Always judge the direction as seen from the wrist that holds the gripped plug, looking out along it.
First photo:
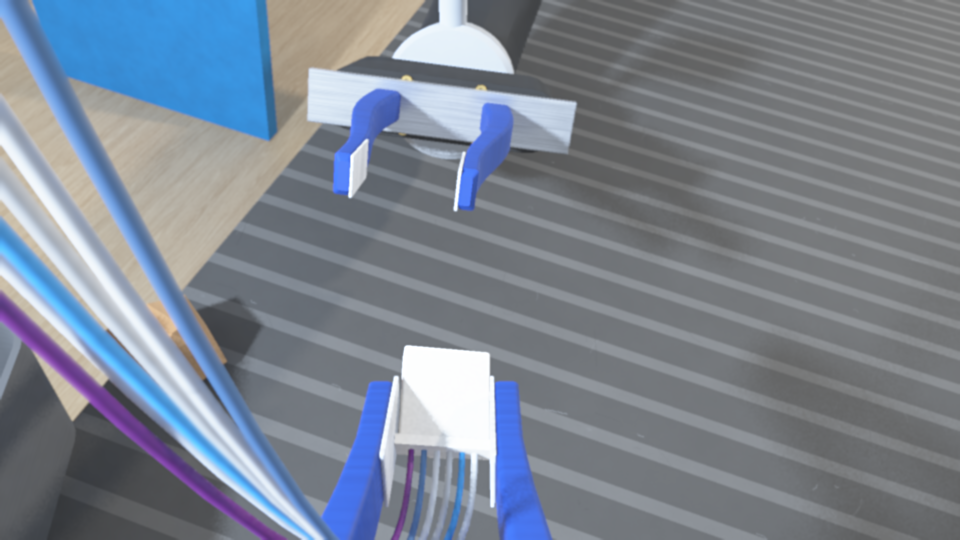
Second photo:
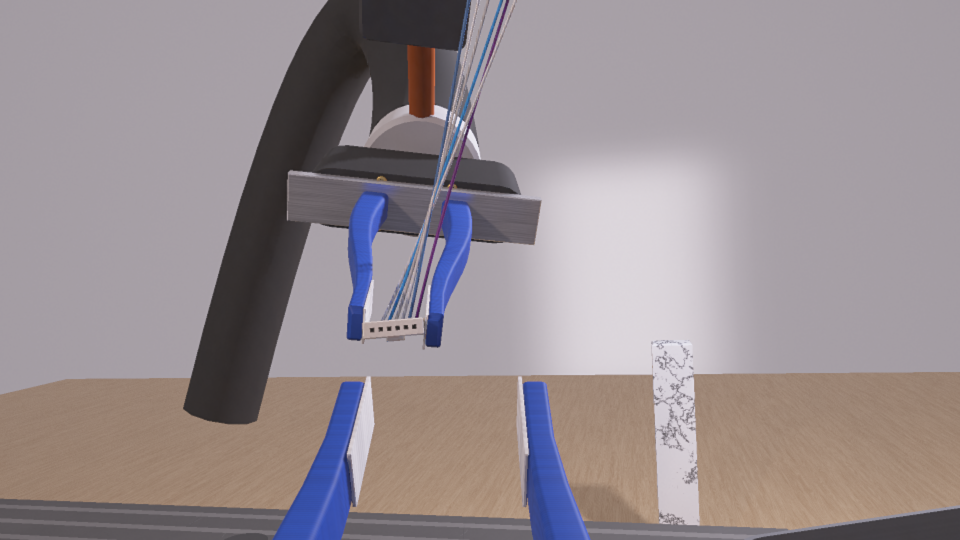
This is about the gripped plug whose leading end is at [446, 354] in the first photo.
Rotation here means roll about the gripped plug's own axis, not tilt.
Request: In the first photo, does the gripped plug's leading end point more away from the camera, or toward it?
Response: away
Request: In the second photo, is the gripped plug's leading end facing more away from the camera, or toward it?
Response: toward
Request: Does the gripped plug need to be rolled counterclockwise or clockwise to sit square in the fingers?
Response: counterclockwise
